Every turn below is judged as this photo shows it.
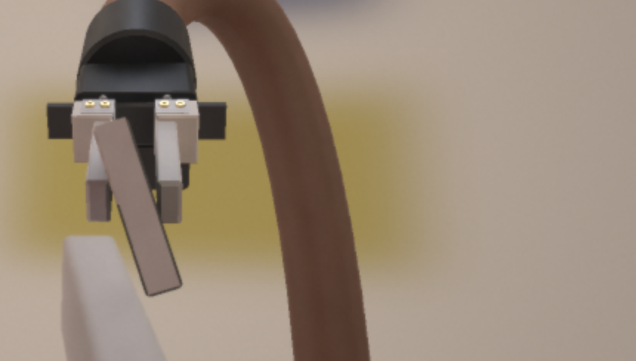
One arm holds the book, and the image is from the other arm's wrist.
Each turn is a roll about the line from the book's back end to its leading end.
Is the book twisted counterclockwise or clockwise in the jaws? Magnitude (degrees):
18° counterclockwise

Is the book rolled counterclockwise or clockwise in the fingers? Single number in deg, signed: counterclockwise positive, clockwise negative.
18
